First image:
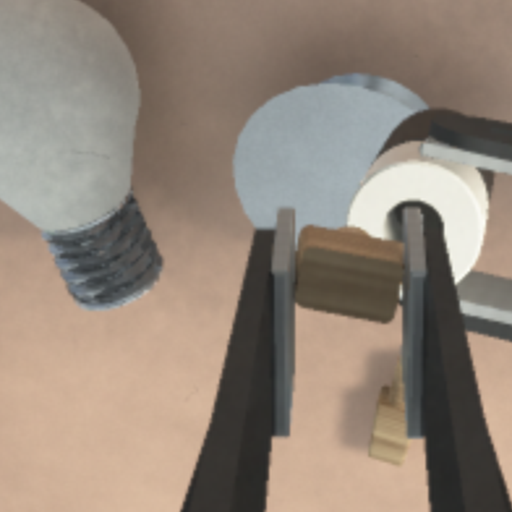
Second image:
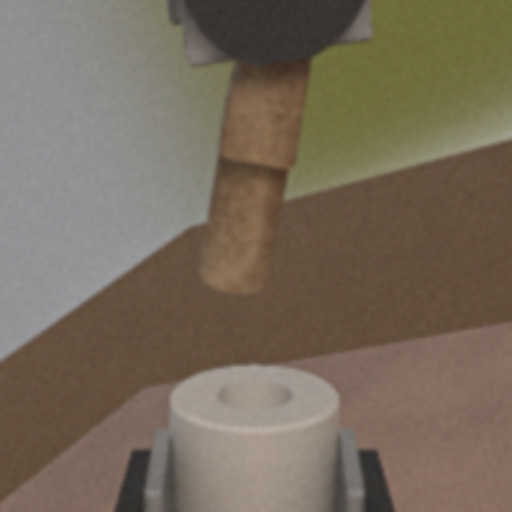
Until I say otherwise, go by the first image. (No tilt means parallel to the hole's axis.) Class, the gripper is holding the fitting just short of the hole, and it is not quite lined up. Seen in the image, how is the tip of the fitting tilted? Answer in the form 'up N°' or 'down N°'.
down 9°

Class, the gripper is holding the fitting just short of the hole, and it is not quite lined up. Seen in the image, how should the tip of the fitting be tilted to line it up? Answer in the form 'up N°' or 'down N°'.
up 9°

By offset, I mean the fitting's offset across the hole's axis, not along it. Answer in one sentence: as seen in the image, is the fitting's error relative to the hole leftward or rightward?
Its error is leftward.

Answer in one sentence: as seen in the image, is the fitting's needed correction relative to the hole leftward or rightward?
Its needed correction is rightward.

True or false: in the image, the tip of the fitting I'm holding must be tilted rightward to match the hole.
True

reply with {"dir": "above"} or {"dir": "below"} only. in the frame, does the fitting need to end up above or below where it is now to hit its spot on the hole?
{"dir": "above"}
